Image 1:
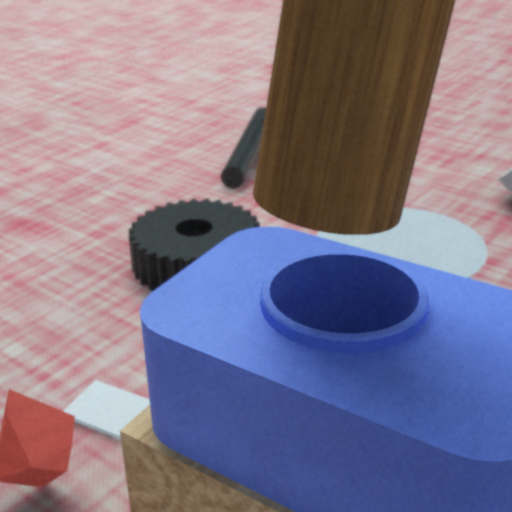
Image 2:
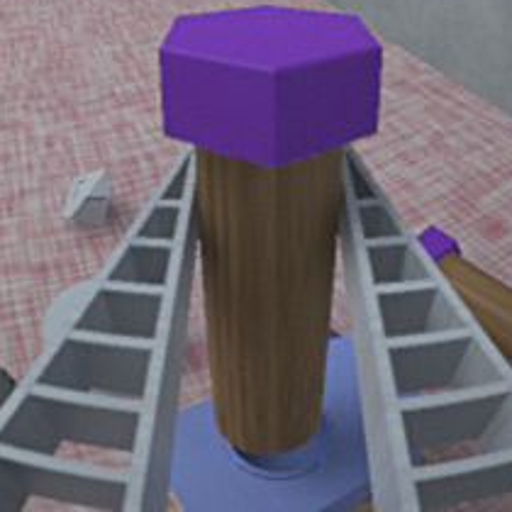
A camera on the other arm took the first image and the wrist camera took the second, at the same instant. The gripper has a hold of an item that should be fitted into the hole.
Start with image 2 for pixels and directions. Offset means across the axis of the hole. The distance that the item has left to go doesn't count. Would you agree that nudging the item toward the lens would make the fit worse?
Yes
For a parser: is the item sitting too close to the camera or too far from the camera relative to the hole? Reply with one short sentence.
It is too close to the camera.
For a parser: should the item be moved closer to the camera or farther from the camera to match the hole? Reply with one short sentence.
It should be moved farther from the camera.
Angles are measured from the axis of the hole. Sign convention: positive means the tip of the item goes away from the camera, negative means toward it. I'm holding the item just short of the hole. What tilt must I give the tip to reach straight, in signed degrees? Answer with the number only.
10
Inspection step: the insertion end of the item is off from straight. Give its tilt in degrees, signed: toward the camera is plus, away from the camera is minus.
10°
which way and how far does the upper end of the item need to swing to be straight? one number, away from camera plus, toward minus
-10°
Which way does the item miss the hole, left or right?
left
